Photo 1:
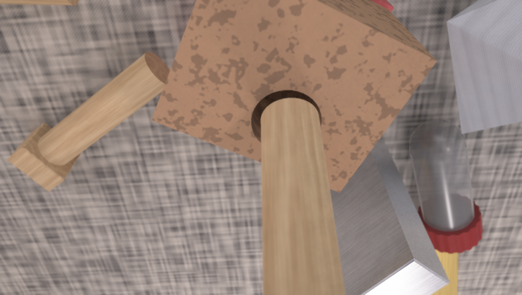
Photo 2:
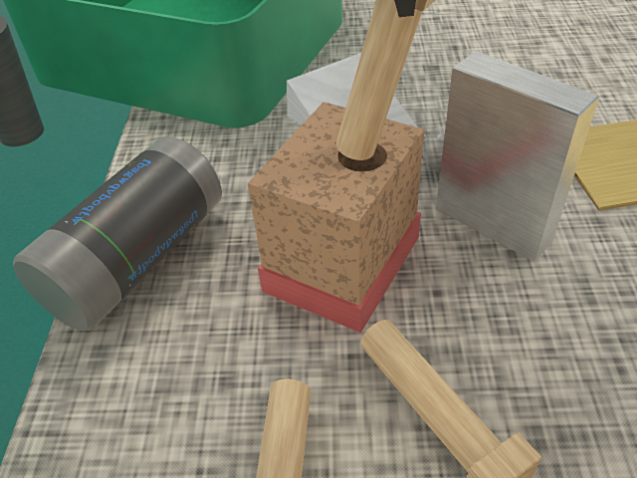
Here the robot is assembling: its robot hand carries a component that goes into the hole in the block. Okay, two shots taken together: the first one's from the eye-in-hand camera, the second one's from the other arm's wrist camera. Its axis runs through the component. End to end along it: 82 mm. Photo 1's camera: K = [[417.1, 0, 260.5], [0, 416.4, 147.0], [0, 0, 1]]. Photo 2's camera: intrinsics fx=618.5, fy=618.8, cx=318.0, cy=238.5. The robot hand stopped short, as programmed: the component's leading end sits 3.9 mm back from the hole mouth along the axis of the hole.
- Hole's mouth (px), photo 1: (286, 122)
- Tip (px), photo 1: (289, 120)
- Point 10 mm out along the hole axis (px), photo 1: (288, 139)
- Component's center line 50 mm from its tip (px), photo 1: (303, 288)
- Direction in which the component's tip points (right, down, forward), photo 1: [-0.01, -0.74, 0.67]
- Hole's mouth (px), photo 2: (362, 155)
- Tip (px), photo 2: (355, 147)
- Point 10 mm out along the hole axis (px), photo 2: (362, 136)
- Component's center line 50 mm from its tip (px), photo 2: (388, 40)
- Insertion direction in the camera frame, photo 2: [0.05, 0.69, 0.72]
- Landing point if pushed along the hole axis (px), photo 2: (355, 154)
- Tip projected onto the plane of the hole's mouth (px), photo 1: (289, 113)

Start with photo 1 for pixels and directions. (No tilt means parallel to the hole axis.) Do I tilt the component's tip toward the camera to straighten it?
No.

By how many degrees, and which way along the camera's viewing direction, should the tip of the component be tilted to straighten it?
14° away from the camera

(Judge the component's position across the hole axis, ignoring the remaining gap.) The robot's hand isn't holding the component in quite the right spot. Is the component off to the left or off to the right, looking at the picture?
It's off to the right.

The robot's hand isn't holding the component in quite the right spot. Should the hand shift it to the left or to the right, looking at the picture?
It should shift it to the left.

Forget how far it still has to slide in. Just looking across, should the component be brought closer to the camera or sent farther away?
farther away

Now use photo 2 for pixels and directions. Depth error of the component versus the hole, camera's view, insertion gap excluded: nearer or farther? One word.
farther

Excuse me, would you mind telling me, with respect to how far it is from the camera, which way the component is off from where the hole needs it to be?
Too far from the camera
